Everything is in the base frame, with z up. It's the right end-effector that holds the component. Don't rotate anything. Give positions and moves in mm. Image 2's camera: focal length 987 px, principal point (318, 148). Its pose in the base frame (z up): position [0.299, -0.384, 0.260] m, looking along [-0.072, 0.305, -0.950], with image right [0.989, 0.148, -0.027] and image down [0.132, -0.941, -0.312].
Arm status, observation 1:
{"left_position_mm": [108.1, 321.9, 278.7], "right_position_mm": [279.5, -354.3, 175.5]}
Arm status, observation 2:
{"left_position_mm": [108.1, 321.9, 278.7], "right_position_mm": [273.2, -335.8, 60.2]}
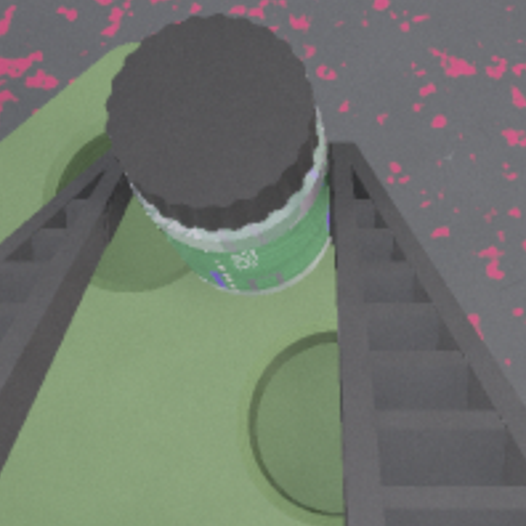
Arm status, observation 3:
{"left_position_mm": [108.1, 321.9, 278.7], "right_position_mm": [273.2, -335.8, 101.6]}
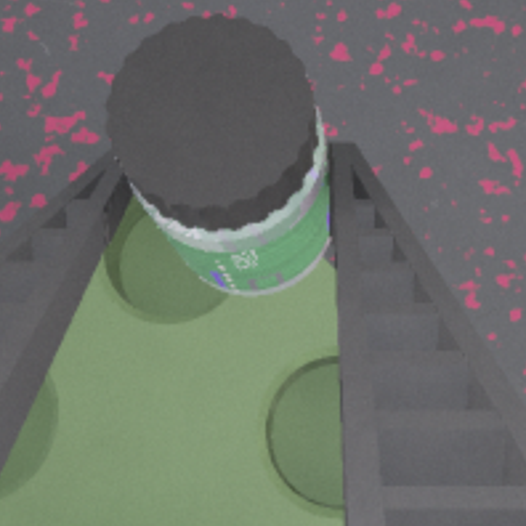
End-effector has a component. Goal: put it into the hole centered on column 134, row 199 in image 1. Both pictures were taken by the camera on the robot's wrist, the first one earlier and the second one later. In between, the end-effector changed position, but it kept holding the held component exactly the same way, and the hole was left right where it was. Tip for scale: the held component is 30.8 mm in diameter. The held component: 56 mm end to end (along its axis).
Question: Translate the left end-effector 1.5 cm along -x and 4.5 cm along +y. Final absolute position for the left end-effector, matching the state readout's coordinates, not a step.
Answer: [93.1, 366.9, 278.7]
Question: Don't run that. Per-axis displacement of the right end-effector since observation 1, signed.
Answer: [-6.3, 18.5, -73.9]
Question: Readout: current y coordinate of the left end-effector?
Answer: 321.9
